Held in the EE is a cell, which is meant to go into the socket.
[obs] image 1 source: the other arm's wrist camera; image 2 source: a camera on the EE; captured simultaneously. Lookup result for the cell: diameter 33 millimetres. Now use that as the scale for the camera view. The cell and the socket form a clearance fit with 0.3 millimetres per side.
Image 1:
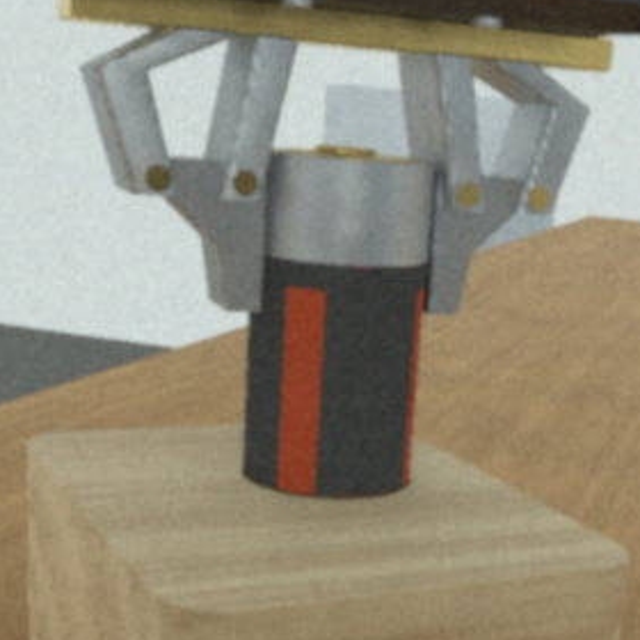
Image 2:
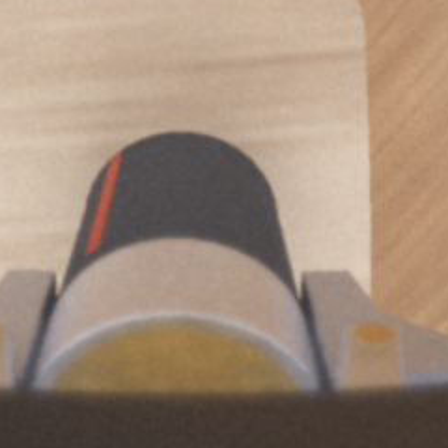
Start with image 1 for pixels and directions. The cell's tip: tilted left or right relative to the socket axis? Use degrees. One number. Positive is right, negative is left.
0
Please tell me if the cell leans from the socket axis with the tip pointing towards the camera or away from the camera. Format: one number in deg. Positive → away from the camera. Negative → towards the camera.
0
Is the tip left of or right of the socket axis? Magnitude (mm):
left, 0.1 mm
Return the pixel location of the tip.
x=326, y=473
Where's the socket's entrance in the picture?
x=326, y=474
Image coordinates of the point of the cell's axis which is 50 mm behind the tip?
x=341, y=215
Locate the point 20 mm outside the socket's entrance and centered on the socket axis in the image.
x=332, y=374
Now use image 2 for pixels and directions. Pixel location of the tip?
x=181, y=222
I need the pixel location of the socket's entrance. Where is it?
x=181, y=223
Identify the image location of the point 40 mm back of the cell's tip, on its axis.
x=177, y=344
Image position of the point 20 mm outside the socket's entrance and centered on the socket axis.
x=179, y=276
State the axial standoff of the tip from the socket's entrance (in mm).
0.2 mm
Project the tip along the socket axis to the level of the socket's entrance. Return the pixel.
x=181, y=222
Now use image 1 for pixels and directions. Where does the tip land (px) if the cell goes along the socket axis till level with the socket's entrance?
x=326, y=474
